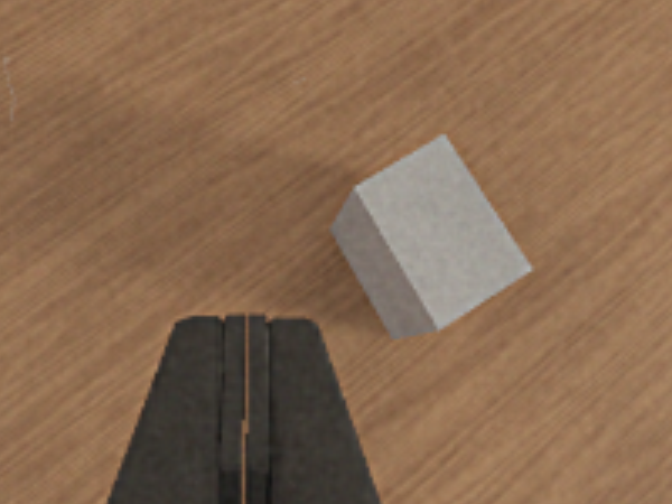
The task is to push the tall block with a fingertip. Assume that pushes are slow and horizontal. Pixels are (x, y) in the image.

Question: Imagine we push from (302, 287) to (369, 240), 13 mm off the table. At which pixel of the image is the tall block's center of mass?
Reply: (416, 246)

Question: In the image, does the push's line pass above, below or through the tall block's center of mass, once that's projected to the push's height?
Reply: Above it

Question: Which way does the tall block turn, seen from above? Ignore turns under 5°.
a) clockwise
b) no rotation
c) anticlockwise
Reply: a
